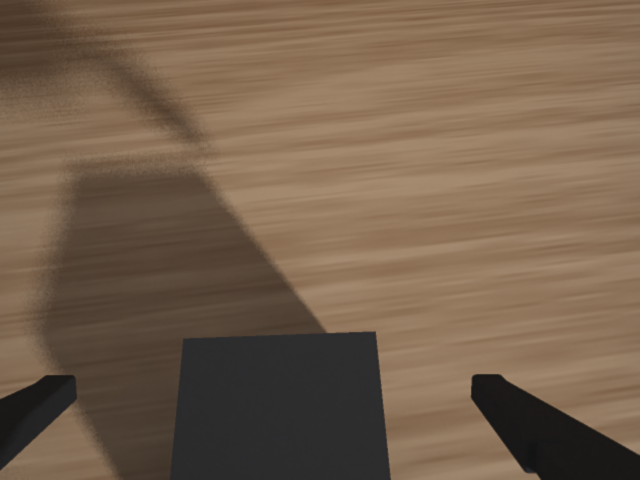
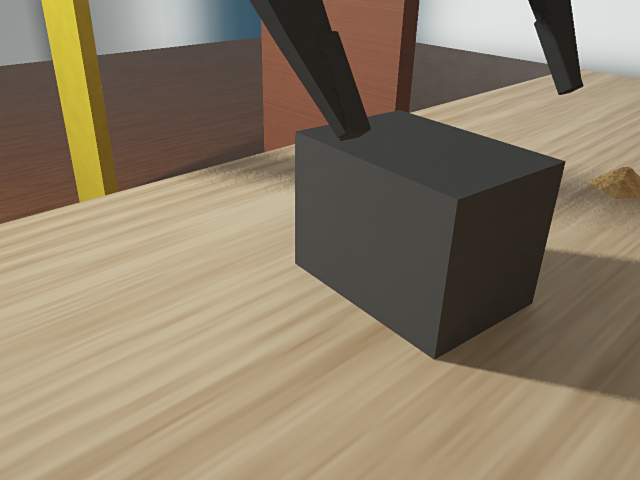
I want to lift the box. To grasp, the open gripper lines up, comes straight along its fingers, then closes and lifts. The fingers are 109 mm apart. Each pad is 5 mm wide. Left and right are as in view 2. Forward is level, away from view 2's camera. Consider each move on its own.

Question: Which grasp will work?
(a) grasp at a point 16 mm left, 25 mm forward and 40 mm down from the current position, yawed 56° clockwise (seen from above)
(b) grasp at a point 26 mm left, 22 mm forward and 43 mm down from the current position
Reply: (b)
